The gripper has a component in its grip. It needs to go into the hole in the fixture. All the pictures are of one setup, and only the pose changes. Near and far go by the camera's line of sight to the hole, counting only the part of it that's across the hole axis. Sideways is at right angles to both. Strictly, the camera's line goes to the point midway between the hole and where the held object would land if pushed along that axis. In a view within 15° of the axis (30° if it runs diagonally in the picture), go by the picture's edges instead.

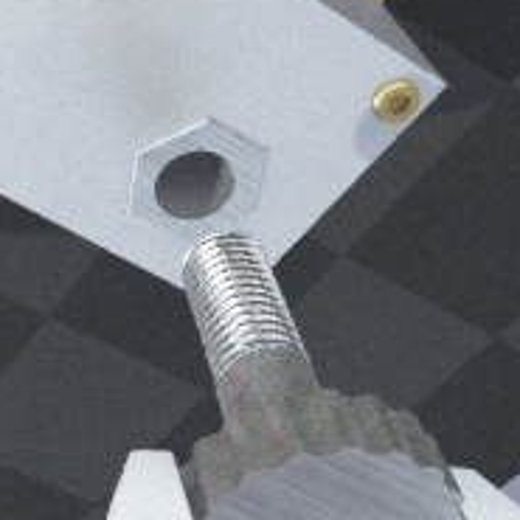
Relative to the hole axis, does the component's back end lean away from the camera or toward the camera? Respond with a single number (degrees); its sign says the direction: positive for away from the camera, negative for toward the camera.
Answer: 0

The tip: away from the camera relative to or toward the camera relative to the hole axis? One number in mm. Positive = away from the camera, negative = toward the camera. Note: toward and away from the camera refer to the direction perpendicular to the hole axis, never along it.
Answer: 0.0

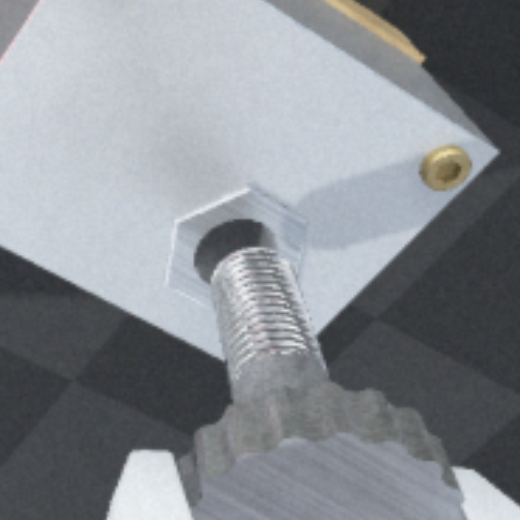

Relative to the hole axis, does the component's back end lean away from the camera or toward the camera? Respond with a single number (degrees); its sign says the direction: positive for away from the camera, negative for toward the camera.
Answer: -4

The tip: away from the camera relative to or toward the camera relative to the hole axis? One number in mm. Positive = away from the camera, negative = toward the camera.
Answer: -1.4

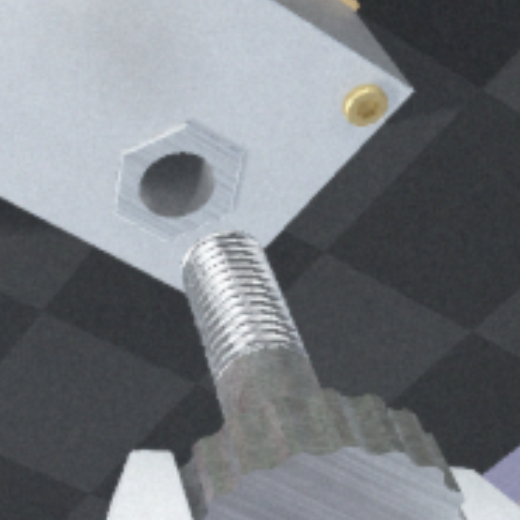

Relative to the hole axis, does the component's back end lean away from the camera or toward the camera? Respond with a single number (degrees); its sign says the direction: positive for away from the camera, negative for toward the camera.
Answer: 0

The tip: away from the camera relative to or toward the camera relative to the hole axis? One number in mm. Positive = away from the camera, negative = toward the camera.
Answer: -4.4

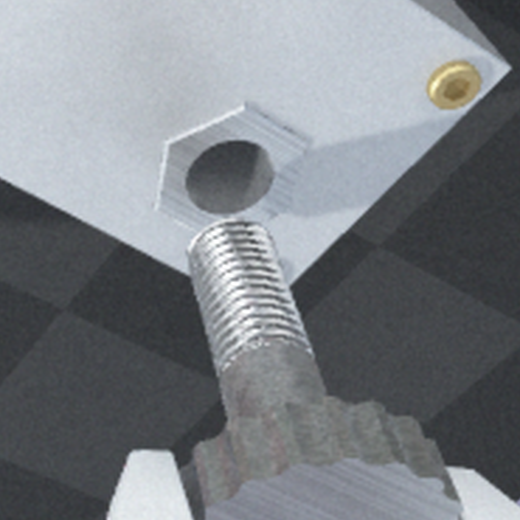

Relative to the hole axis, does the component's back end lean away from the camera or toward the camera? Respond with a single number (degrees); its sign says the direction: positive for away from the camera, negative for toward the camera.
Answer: 2

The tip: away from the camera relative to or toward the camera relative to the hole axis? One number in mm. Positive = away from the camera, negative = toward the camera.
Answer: 4.7
